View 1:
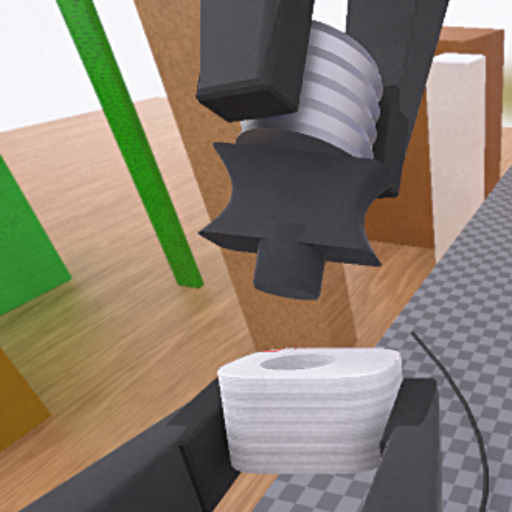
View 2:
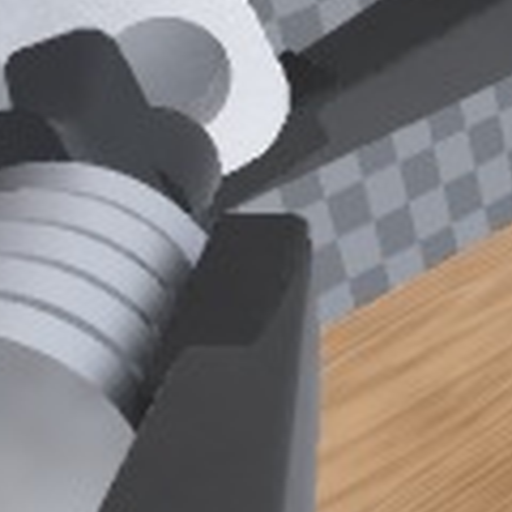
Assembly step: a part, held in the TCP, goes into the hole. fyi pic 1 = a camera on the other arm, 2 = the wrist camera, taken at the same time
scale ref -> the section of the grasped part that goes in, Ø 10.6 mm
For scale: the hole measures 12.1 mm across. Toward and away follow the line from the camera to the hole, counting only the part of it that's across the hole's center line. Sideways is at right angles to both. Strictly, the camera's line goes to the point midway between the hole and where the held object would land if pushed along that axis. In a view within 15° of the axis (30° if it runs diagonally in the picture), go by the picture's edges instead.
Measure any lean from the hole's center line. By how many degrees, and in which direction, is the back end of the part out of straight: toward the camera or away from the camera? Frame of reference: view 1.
14.9°, away from the camera
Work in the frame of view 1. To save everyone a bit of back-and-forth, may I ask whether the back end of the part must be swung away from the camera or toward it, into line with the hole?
Toward
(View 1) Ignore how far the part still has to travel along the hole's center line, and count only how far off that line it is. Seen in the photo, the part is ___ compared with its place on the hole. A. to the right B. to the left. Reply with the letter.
B
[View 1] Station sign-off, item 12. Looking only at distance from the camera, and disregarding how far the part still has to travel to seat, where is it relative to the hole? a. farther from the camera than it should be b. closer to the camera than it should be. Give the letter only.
a
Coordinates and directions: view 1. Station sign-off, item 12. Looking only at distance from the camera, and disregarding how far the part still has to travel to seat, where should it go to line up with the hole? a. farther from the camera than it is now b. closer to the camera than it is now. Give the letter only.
b
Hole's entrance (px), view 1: x=298, y=361
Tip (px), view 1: x=286, y=292
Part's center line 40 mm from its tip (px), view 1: x=320, y=71
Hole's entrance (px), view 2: x=165, y=79
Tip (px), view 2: x=160, y=160
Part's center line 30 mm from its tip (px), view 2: x=43, y=360
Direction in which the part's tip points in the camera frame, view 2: [0.02, -0.44, 0.90]
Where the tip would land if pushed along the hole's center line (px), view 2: x=148, y=111
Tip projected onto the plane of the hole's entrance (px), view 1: x=293, y=357
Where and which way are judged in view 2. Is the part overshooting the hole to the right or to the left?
left
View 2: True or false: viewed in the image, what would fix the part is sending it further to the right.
True
